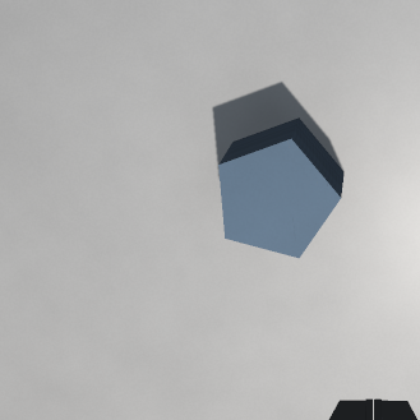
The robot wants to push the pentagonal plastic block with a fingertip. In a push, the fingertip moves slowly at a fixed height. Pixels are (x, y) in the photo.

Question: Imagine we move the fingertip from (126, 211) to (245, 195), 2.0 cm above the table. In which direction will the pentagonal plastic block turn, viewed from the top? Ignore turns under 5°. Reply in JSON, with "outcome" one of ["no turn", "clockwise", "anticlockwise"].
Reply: {"outcome": "no turn"}
